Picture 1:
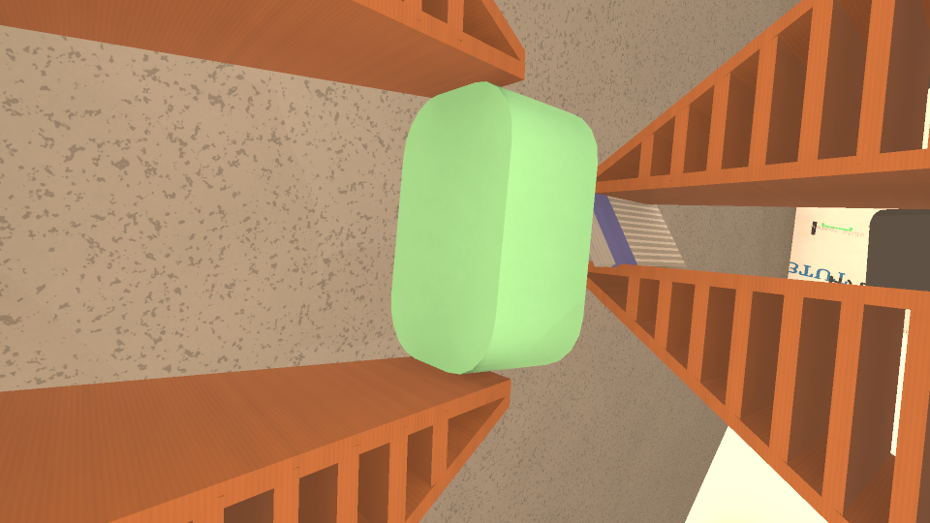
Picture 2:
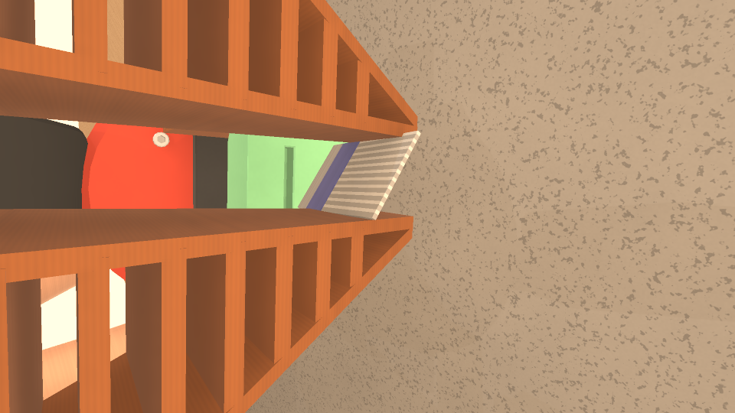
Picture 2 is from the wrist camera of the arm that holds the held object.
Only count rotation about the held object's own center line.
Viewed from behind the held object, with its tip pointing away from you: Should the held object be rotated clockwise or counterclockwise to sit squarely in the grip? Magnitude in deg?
31° counterclockwise
